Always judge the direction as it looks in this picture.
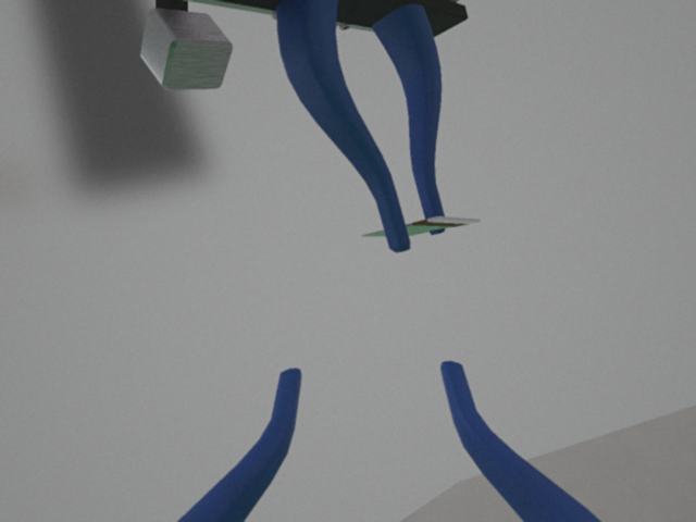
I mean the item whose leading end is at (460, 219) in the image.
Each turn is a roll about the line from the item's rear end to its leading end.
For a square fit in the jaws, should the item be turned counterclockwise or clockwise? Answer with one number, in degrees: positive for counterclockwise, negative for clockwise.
+15

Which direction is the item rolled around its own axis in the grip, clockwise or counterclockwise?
clockwise

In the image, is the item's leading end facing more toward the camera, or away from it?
toward
